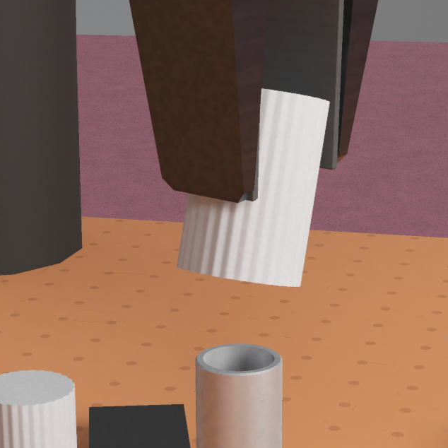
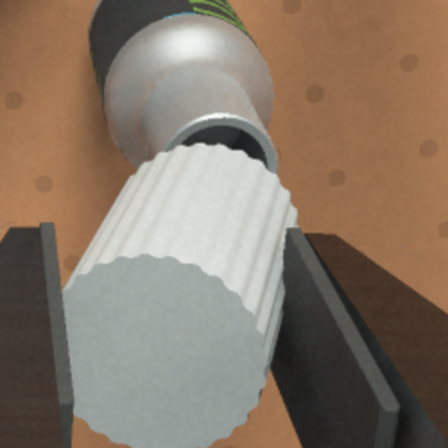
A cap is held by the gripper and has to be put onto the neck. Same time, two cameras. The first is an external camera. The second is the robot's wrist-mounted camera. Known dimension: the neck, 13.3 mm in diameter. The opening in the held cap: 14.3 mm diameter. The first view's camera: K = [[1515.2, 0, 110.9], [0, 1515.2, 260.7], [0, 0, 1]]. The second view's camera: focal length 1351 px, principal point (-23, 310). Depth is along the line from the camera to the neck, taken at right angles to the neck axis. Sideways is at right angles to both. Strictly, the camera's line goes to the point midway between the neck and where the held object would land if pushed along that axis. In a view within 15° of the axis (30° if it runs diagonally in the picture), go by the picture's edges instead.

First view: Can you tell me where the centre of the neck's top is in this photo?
(238, 358)
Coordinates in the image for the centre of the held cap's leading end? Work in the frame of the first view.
(238, 276)
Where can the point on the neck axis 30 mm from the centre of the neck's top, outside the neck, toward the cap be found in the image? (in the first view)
(238, 167)
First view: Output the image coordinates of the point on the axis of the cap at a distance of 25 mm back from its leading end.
(263, 114)
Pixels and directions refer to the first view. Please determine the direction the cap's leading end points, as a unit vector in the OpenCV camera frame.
[-0.15, 0.99, 0.07]
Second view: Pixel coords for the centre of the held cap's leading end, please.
(205, 231)
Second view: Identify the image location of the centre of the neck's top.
(218, 172)
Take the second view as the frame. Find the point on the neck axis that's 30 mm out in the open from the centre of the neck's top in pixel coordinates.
(267, 290)
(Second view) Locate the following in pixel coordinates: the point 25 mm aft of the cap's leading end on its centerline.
(160, 340)
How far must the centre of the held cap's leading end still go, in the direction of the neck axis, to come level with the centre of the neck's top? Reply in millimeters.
12.1 mm
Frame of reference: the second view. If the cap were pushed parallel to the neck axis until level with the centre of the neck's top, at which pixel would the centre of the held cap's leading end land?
(189, 188)
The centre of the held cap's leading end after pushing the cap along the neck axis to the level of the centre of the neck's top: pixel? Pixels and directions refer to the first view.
(238, 350)
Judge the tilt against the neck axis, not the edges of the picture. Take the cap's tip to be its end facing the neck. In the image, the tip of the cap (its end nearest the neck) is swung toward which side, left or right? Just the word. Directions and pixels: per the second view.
right
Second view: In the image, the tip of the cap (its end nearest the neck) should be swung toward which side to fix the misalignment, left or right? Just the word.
left
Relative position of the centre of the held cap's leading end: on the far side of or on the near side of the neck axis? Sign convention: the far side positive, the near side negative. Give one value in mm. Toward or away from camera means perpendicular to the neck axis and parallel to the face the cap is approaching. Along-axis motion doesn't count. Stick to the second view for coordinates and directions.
0.6
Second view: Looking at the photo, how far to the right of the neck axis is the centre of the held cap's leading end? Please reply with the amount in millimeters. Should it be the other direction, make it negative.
-3.5
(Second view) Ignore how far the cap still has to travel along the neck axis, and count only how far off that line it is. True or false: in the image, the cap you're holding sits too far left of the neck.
True
